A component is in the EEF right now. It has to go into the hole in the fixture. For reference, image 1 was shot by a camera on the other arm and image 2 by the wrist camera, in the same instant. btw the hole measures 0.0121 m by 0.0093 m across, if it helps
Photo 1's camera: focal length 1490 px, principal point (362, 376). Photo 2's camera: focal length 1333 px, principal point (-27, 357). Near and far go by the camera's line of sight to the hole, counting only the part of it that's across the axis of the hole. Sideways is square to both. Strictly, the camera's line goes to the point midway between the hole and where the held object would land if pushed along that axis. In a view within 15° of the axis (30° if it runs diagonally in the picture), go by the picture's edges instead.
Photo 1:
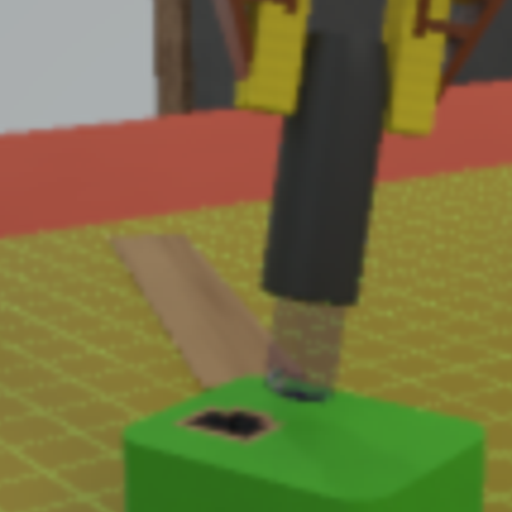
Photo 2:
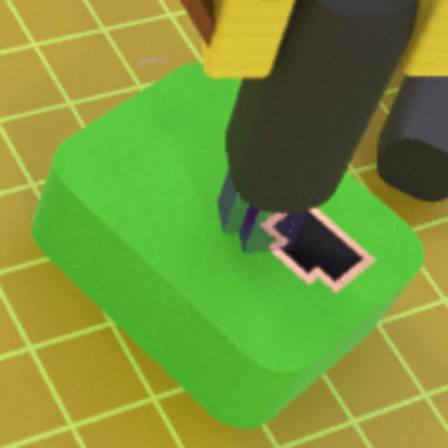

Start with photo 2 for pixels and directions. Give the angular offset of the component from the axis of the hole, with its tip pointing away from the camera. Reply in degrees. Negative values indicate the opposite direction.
14

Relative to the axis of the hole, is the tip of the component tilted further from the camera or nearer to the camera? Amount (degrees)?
further, 14°

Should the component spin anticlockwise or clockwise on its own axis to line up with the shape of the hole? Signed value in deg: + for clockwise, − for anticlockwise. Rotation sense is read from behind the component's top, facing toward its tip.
-37

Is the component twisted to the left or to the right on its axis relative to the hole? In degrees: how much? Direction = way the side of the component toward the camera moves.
left, 37°

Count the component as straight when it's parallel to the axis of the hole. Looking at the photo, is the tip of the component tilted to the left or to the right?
To the right.

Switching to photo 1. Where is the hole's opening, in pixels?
(228, 424)

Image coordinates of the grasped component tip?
(294, 395)

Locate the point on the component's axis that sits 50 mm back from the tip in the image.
(340, 68)

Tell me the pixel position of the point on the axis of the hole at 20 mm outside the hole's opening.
(226, 299)

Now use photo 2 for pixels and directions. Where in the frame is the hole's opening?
(317, 242)

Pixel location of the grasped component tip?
(258, 215)

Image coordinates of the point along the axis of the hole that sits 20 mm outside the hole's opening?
(376, 152)

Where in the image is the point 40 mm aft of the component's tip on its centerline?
(326, 45)

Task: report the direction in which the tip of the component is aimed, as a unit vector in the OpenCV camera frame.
[0.01, 0.37, 0.93]

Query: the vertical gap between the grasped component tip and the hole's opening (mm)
4.2 mm

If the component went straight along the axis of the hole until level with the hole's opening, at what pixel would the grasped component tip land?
(248, 233)

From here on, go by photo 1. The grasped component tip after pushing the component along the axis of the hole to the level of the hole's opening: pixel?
(294, 420)

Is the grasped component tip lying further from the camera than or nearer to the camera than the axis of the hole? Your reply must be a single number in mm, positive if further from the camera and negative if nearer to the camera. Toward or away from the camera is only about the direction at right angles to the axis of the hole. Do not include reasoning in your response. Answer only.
1.4

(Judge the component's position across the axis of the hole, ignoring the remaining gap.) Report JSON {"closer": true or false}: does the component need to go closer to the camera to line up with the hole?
{"closer": true}

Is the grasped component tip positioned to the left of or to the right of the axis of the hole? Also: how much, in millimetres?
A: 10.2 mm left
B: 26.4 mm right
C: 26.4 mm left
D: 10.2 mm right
D

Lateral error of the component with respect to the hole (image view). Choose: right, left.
Right
